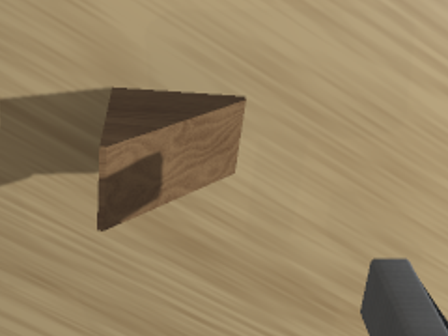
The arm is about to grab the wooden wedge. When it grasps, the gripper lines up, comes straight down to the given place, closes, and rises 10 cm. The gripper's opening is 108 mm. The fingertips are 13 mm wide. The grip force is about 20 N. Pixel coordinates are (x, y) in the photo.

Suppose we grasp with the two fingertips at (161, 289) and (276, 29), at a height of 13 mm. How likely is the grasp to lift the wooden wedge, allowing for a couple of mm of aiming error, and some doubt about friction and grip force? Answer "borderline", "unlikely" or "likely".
borderline
